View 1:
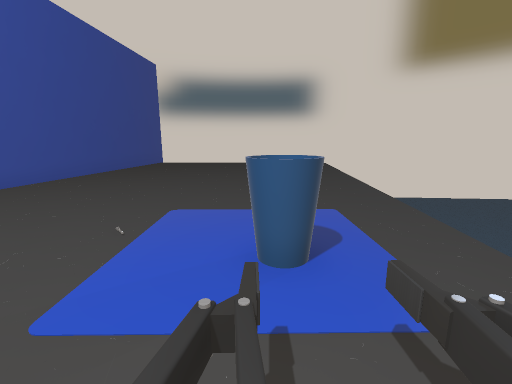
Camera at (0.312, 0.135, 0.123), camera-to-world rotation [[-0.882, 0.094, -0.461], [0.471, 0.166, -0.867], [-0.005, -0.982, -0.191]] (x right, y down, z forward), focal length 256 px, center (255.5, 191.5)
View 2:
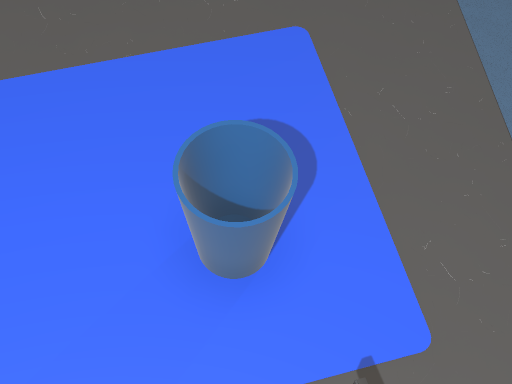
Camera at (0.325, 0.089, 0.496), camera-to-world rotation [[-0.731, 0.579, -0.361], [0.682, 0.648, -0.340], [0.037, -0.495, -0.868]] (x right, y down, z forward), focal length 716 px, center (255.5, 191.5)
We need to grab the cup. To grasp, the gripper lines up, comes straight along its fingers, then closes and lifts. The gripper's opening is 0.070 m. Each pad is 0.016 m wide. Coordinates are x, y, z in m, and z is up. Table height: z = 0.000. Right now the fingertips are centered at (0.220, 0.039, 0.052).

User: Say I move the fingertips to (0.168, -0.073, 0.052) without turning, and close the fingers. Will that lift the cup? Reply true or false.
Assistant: true
